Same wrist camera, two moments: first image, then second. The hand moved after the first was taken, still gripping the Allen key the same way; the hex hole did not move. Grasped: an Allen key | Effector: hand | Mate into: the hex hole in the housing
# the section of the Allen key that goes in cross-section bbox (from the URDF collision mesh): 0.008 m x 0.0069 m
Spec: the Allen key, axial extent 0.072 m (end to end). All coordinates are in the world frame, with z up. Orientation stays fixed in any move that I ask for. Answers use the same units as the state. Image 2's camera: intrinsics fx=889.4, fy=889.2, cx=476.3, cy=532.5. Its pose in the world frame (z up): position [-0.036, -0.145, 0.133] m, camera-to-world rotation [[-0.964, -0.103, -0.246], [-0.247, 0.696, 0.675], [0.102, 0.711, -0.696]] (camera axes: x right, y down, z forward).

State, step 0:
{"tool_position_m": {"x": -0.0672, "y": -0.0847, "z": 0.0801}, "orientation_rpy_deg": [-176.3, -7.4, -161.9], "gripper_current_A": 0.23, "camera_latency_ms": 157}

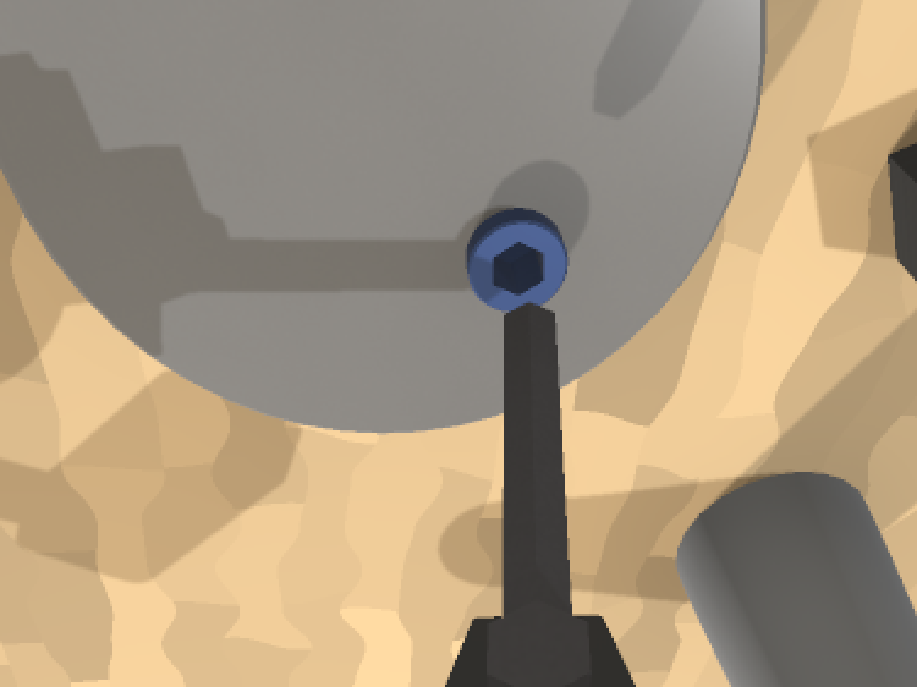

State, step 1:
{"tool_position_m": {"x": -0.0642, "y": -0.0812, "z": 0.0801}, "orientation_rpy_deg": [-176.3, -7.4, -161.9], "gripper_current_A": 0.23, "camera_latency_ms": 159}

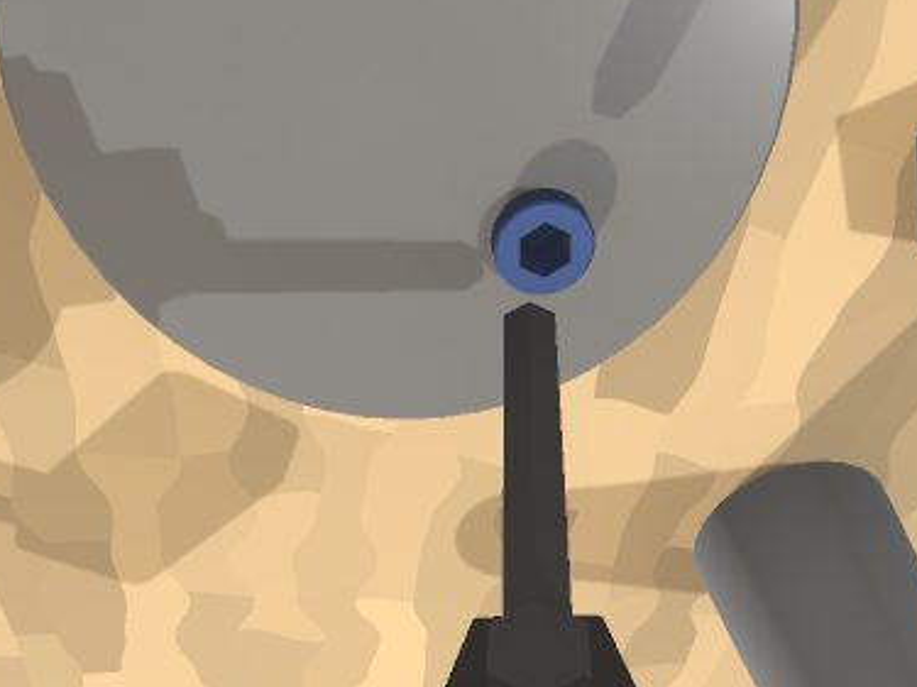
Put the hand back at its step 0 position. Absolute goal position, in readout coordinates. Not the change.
{"x": -0.0672, "y": -0.0847, "z": 0.0801}
